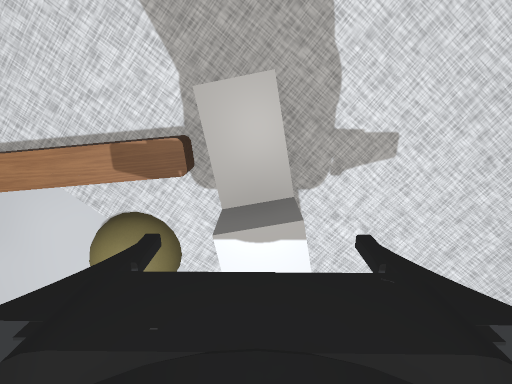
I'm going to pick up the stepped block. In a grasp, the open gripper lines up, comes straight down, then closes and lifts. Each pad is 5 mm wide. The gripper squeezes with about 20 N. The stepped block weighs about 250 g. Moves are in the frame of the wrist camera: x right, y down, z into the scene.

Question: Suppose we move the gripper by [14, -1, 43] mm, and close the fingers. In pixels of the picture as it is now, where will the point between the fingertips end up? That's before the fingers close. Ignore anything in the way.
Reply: [278, 226]

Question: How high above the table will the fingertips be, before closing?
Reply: 37 mm

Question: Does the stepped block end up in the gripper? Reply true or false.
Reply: true
